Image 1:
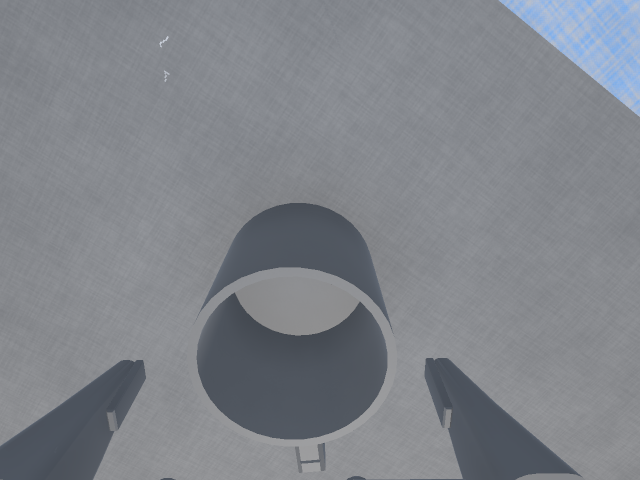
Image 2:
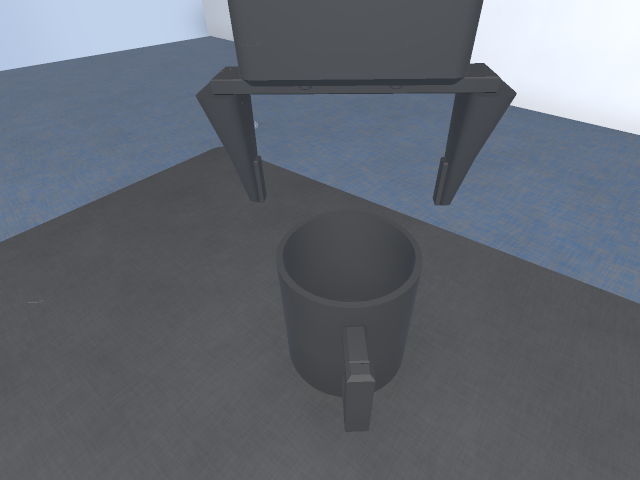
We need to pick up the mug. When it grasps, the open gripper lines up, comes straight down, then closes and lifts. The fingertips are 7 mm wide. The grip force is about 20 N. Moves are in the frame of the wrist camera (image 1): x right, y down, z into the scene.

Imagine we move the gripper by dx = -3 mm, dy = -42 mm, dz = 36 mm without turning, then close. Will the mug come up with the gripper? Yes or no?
No

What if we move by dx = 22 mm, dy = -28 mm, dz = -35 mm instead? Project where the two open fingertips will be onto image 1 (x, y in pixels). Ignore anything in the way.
[181, 292] and [544, 290]

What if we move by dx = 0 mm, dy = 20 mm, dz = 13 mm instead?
[159, 415] and [416, 413]

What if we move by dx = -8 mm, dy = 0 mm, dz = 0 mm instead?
[121, 368] and [400, 366]

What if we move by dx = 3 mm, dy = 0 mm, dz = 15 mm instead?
[168, 356] and [422, 355]

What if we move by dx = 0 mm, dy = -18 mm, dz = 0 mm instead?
[145, 311] and [424, 309]

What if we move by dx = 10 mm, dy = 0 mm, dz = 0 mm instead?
[175, 370] and [455, 368]

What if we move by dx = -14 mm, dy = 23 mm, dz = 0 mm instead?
[101, 440] and [380, 438]

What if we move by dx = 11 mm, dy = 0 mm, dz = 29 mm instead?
[202, 347] and [436, 346]
